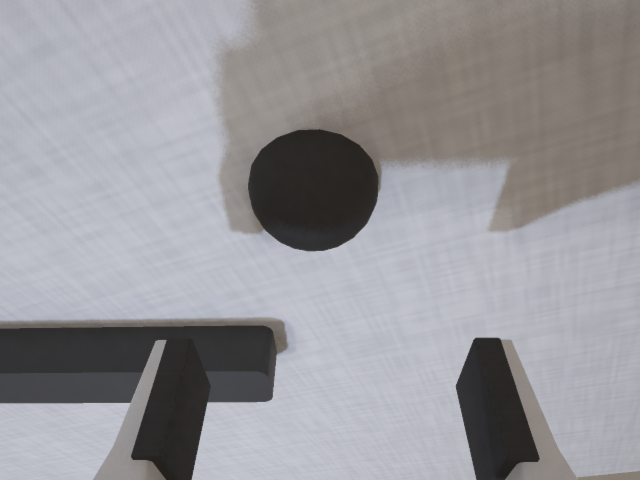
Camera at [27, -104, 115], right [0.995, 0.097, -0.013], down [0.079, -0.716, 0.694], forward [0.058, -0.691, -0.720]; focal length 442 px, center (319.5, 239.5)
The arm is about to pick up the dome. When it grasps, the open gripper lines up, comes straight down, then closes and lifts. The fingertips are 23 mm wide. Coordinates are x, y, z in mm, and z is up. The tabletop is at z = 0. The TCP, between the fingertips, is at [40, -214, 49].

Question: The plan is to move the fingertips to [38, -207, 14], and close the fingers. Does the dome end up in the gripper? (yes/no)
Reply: no

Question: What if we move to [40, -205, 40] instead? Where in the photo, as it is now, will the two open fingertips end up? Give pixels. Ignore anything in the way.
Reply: [207, 317] and [465, 316]
